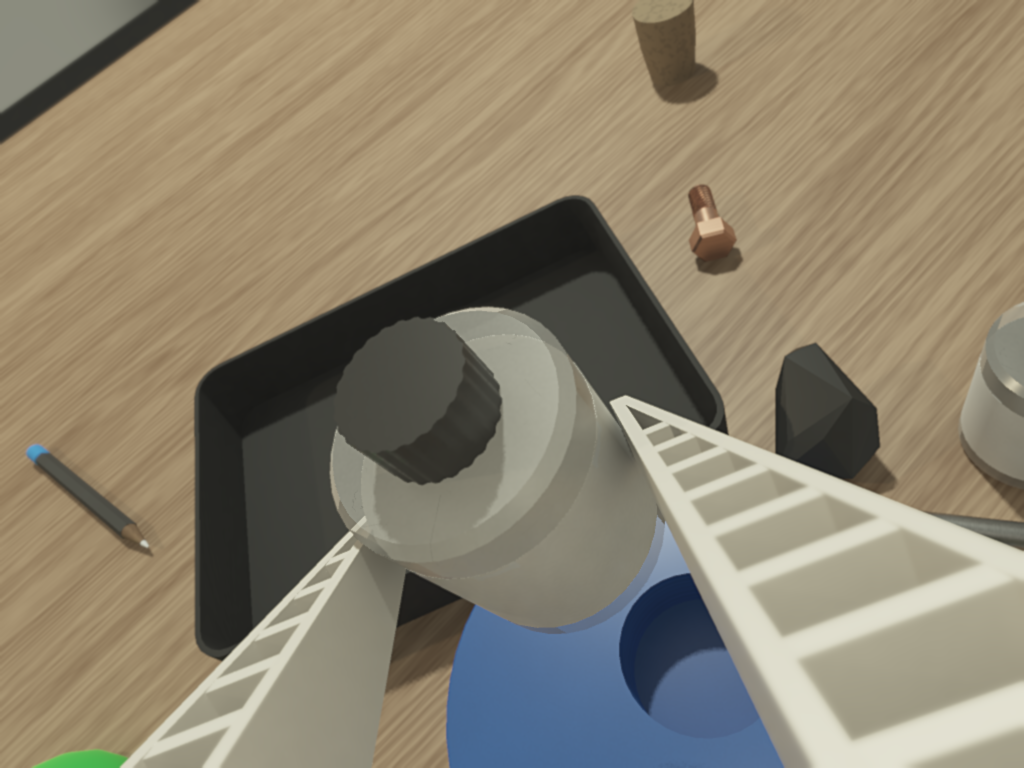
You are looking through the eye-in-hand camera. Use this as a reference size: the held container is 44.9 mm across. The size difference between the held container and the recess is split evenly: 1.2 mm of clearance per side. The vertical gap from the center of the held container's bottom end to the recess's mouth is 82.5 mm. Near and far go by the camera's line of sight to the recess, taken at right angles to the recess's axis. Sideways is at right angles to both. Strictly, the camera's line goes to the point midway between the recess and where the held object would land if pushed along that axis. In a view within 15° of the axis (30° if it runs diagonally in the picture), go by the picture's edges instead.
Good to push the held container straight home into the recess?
Not yet. Swing the held container's rear end 8° right, pivoting on its lower end. Move the held container 15 mm right and 12 mm to the near side. Then guide it straight in.
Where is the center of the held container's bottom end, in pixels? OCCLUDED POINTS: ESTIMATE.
(565, 528)
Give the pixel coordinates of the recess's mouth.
(698, 650)
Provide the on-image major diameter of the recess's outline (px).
171 px
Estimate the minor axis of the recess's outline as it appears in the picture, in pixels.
159 px
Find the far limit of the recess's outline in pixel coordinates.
(659, 581)
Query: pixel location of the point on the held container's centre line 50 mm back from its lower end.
(451, 429)
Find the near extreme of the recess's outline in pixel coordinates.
(743, 729)
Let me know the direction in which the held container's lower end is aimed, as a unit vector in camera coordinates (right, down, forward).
[0.43, 0.48, 0.77]
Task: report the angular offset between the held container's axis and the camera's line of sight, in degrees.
29°
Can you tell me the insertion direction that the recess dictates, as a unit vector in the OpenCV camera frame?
[0.32, 0.56, 0.77]
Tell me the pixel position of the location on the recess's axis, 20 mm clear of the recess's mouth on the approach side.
(689, 630)
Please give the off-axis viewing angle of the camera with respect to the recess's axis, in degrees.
15°
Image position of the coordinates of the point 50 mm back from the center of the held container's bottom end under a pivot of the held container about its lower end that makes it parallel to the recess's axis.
(485, 405)
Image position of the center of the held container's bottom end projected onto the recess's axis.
(652, 543)
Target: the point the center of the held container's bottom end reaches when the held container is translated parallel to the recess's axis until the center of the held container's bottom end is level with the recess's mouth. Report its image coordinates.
(634, 635)
